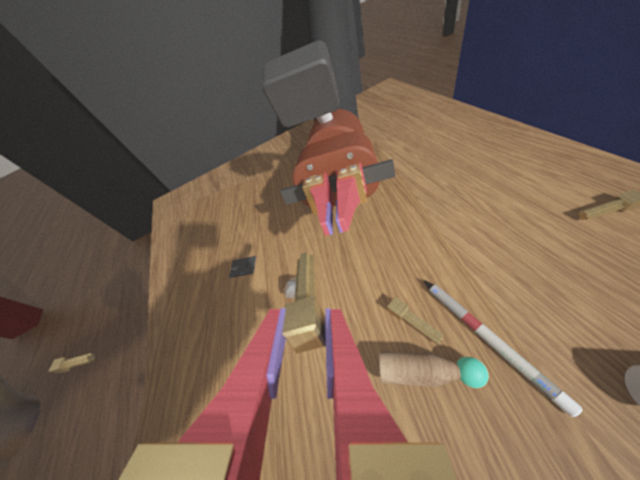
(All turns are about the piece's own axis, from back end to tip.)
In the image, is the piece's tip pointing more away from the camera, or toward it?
away
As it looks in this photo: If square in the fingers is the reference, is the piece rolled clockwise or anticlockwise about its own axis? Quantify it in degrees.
19 degrees anticlockwise
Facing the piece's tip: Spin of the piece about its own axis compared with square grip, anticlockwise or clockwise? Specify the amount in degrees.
19 degrees clockwise
